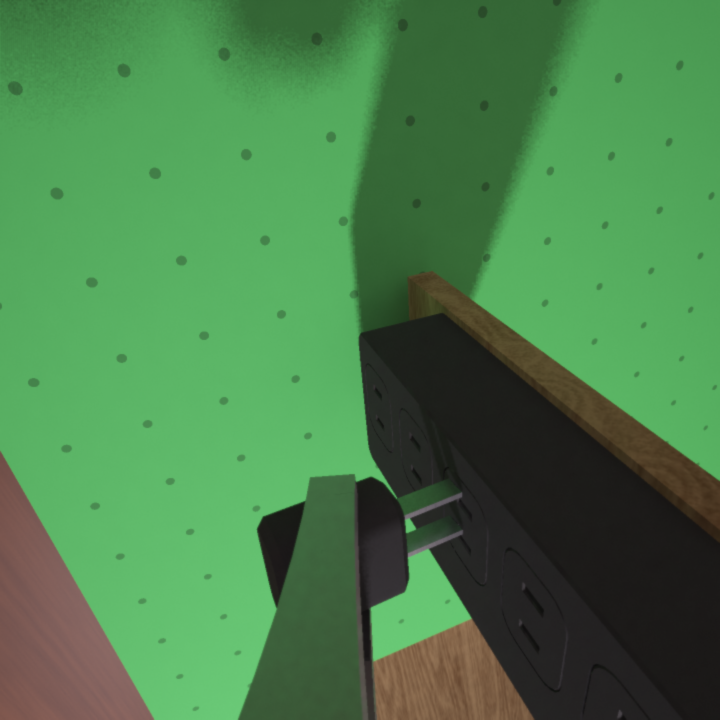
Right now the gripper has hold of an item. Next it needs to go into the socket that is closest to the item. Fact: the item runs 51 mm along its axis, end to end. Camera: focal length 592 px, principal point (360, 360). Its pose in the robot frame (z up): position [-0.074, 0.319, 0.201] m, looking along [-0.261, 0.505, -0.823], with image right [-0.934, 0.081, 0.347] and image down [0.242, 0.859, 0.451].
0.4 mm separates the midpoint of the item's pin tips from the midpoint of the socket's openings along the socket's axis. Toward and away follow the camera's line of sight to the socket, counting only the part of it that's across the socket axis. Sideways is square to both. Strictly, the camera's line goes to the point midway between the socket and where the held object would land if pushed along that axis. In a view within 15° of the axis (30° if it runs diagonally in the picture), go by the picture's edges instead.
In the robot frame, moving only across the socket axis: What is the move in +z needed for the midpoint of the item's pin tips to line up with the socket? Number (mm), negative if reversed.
+3
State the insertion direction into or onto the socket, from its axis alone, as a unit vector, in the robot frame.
[-1.00, 0.00, 0.00]
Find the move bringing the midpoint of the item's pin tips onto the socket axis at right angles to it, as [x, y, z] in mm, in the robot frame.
[0.0, 4.6, 3.2]
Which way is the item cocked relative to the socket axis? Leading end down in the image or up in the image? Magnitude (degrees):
up, 3°
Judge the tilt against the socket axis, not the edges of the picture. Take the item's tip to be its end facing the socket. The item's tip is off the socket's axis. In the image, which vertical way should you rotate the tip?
Down
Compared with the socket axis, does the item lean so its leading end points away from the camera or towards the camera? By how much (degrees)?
away, 3°
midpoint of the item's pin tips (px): (456, 505)
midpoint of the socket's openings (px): (464, 526)
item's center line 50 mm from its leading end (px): (275, 580)
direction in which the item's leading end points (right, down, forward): [0.90, -0.27, 0.33]
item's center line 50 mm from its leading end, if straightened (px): (271, 569)
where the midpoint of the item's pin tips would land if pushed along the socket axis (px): (458, 505)
